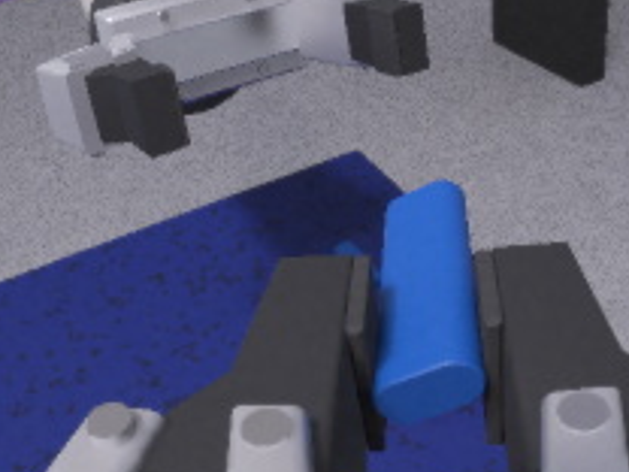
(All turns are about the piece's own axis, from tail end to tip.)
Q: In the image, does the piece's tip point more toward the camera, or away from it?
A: away
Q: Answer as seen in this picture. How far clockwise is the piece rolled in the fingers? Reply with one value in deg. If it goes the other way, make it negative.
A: -24
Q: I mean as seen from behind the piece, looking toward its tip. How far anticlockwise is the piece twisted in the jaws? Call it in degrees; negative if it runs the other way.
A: 24
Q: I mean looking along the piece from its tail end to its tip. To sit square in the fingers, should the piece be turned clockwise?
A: yes
